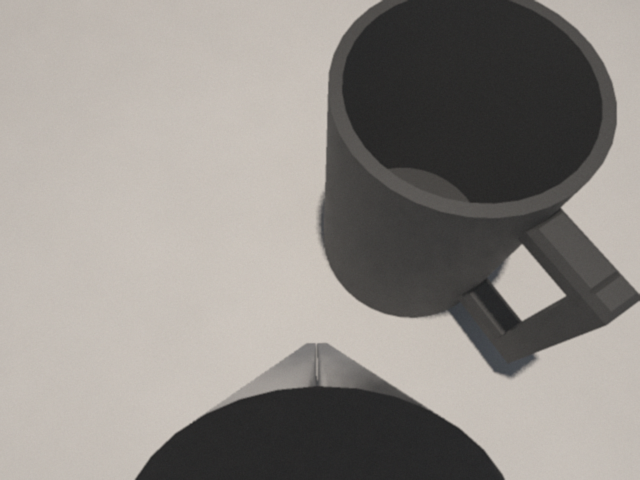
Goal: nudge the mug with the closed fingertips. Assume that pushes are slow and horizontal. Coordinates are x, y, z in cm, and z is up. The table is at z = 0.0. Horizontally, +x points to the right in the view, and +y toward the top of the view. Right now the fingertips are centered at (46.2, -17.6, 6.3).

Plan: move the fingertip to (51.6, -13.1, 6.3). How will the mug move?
It slides, and turns counterclockwise by about 30° (seen from above).

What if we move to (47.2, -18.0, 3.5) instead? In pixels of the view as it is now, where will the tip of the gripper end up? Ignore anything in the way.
(348, 379)

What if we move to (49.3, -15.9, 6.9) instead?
(429, 286)

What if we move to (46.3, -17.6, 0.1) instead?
(318, 378)

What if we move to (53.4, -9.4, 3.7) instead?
(507, 144)

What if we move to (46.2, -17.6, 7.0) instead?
(316, 348)

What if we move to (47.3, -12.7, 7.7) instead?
(357, 166)

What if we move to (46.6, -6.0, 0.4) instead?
(324, 120)
